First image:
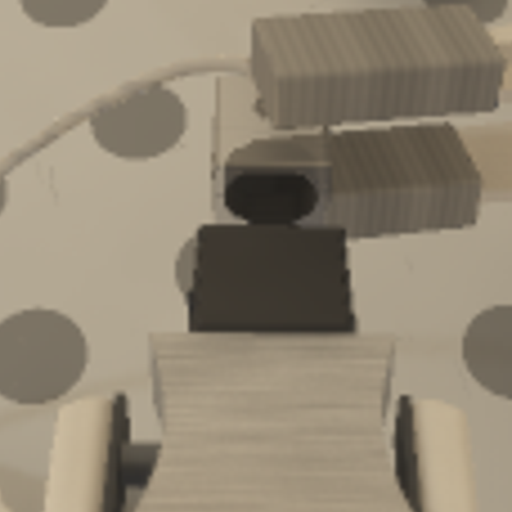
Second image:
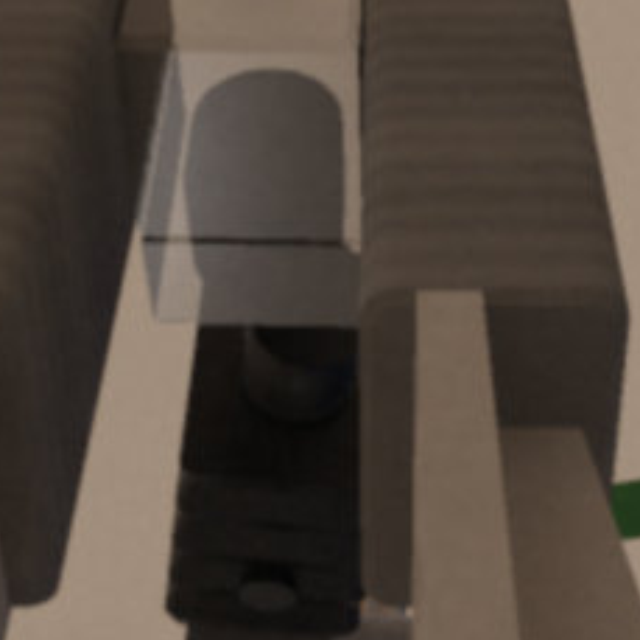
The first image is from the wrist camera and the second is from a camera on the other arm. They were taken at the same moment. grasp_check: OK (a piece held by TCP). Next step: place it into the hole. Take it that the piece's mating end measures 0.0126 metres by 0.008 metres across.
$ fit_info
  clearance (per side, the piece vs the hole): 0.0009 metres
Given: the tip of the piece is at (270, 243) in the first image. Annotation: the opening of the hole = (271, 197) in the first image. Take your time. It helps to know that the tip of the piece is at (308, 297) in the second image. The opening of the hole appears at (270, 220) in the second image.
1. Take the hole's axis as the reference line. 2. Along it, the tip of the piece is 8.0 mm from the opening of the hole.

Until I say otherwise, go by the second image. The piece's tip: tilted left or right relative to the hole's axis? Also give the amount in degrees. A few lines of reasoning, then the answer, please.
Tip at (308, 297)
30 mm back along its center line: (268, 525)
If it were straight, that would be at (322, 527)
The difference has a component of 54.2 px left
At about 12.24 px/mm, that's 54.2 / 12.24 = 4.4 mm
Its back end leans asin(4.4 / 30) = 8° that way, so its tip points right
So: right, 8°
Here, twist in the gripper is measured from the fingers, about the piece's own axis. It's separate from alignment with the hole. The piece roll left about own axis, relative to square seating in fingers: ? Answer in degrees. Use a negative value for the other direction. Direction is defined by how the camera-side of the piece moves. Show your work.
Across its tip, its midline runs from (254, 291) to (362, 303)
Square in the fingers, that would run from (254, 291) to (362, 303)
So it's rolled about 0°
So: 0
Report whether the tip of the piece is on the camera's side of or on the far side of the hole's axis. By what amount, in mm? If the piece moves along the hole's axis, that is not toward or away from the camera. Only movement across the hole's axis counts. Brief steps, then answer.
The second image: tip at (308, 297), hole at (270, 220)
The first image: tip at (270, 243), hole at (271, 197)
Let g be the gap along the axis, d the offset away from the second image's camera, and s the offset to the right in the second image
s ≈ 2.2 mm
In the second image it looks 5.5 mm out along the axis: 0.66 g - 0.75 d + 0.01 s = 5.5
In the first image it looks 0.0 mm across the axis (right is positive): -0.99 d - 0.13 s = 0.0
Solving: g = 8.0 mm, d = -0.3 mm
So: camera's side, 0.3 mm
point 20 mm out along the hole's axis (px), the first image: (270, 288)
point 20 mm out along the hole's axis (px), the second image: (285, 398)
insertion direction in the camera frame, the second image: [-0.01, -0.71, -0.71]
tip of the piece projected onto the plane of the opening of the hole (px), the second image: (304, 221)
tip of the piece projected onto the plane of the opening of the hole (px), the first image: (270, 208)
